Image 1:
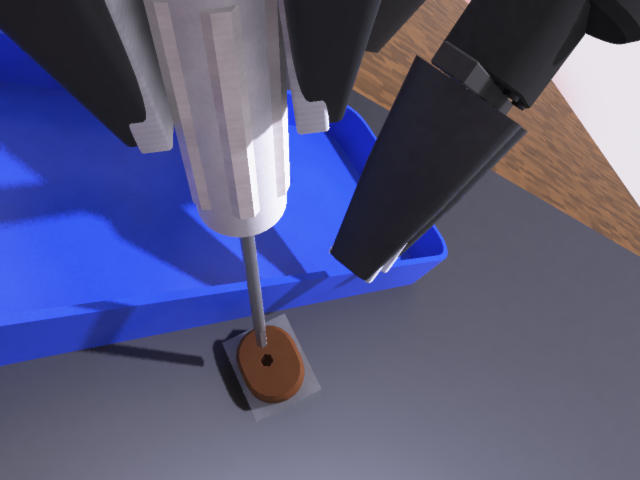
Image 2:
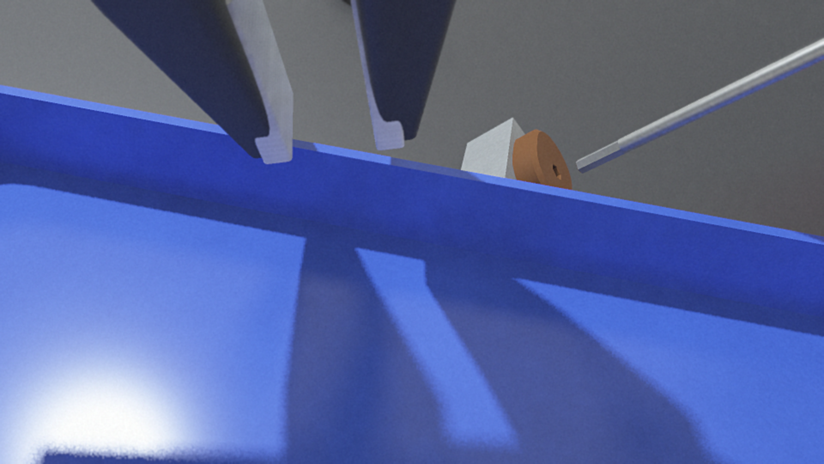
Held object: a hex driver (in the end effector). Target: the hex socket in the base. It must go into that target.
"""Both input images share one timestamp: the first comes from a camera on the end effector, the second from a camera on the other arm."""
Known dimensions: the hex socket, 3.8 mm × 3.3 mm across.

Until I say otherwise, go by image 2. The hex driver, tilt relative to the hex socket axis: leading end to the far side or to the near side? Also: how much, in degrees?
9.7° to the far side
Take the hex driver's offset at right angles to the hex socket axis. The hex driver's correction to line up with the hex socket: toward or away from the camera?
Away
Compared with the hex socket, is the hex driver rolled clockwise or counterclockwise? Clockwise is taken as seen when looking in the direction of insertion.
Clockwise
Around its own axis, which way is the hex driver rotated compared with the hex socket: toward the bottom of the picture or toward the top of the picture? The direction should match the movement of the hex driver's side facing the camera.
Up
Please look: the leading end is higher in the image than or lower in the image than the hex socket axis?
Lower
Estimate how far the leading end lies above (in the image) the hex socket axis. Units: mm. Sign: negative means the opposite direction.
-1.3
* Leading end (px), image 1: (261, 343)
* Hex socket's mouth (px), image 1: (266, 360)
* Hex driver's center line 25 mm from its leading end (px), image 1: (255, 301)
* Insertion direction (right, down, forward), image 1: [0.00, 0.42, 0.91]
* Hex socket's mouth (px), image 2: (556, 171)
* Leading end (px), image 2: (579, 167)
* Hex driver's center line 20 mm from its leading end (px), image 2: (670, 123)
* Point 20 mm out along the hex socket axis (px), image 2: (644, 129)
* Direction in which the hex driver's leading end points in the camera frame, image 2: [-0.66, 0.33, 0.67]
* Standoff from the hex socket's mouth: 5.8 mm
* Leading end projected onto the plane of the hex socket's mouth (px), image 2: (555, 178)
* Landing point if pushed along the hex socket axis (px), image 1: (263, 348)
